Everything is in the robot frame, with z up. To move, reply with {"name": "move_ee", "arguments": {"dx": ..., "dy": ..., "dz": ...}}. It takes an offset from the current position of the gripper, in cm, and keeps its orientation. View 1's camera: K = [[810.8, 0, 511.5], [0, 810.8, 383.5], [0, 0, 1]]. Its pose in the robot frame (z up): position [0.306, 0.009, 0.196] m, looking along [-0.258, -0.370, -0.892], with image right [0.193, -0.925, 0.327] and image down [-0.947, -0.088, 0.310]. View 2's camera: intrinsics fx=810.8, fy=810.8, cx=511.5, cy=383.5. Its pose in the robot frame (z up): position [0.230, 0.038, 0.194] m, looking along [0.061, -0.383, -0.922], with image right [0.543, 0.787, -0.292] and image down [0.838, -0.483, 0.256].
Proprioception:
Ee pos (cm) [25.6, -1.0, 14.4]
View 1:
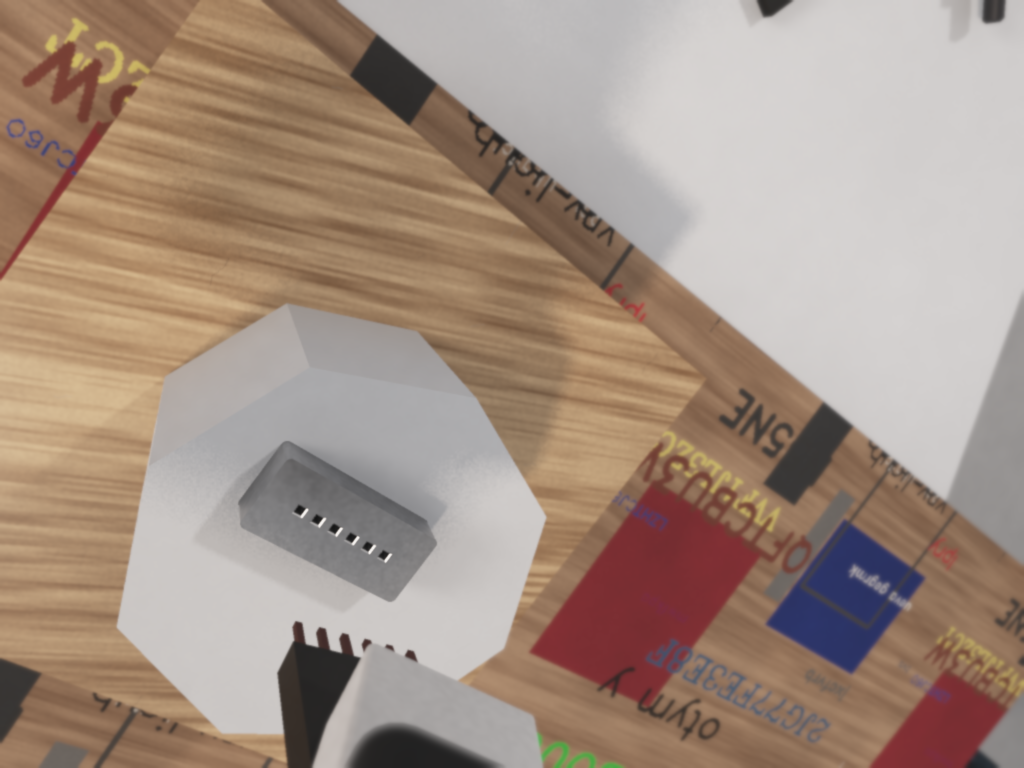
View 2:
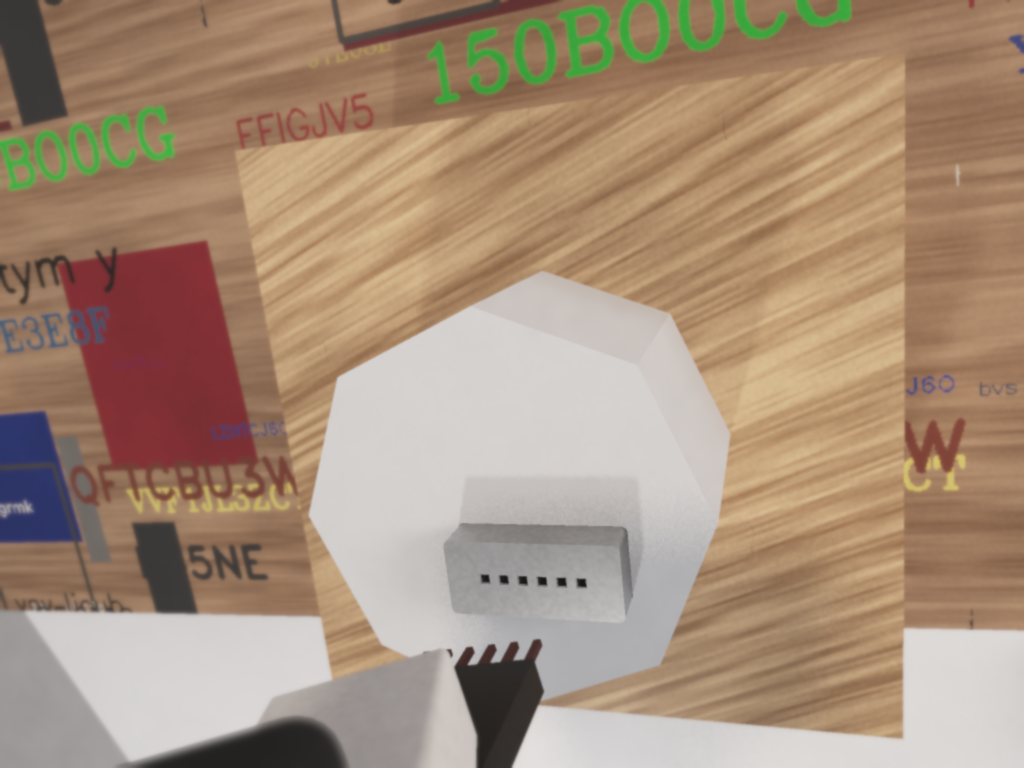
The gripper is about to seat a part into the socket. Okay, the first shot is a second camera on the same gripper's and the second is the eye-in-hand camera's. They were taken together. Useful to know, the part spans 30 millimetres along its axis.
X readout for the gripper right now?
25.6
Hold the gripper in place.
{"name": "move_ee", "arguments": {"dx": 0.0, "dy": 0.0, "dz": 0.0}}
